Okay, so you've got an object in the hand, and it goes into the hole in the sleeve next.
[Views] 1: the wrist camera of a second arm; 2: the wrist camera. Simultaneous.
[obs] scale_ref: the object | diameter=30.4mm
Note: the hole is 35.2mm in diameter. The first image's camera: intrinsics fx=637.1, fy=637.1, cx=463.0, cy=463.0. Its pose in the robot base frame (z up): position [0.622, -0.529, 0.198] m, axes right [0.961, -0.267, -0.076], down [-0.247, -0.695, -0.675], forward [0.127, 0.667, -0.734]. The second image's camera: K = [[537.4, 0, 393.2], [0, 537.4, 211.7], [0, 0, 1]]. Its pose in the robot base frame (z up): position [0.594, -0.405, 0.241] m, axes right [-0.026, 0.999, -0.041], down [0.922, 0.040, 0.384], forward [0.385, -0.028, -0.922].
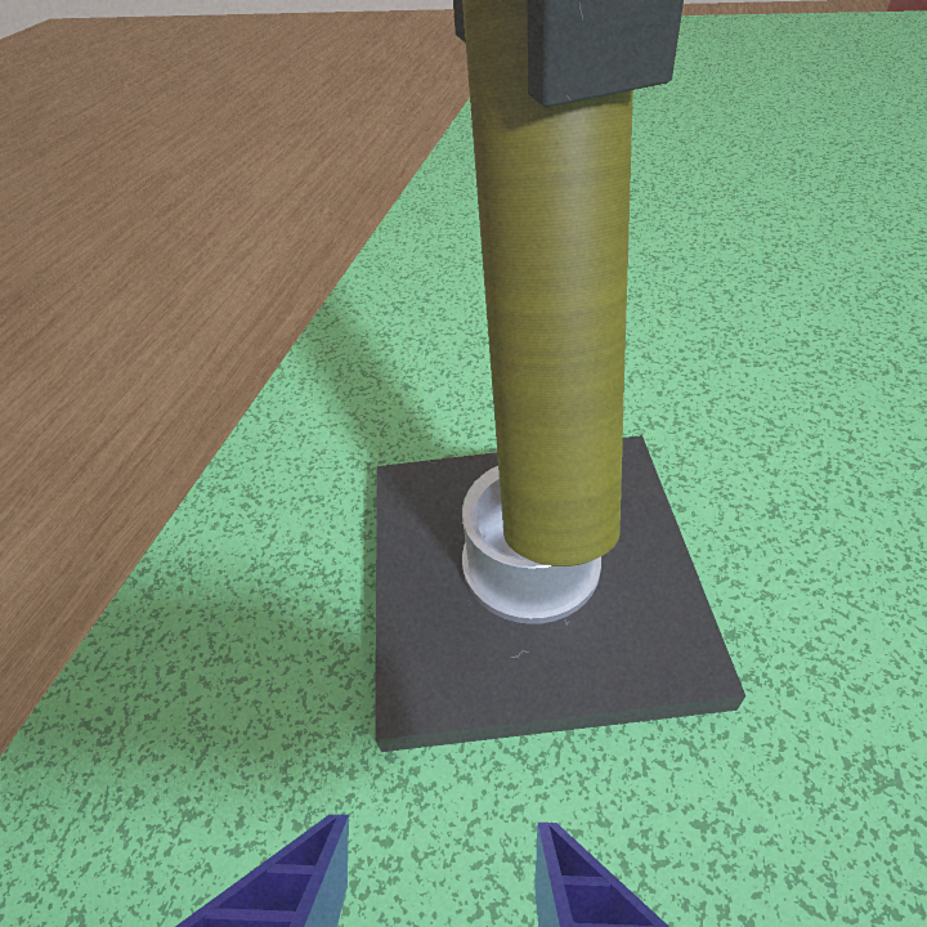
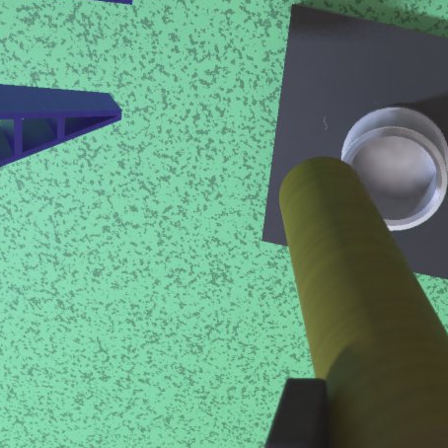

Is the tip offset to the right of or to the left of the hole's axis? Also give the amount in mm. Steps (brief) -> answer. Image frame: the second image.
Tip at (321, 193), hole at (392, 181)
Gap along the axis ≈ 18.9 mm
Pushed straight in, it lands at (329, 177)
Its miss has a component of 62.1 px to the left
Scale that way ≈ 2.54 px/mm
Offset = 62.1 / 2.54 = 24.4 mm
=> 24.4 mm left
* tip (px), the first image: (561, 535)
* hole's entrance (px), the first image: (531, 508)
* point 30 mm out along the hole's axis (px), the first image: (531, 441)
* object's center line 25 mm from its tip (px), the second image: (332, 225)
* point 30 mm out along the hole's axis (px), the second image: (388, 209)
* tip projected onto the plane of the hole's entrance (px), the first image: (558, 574)
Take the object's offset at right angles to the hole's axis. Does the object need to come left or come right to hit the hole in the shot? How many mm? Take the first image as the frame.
Left, 8.7 mm
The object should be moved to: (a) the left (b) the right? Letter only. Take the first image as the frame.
a
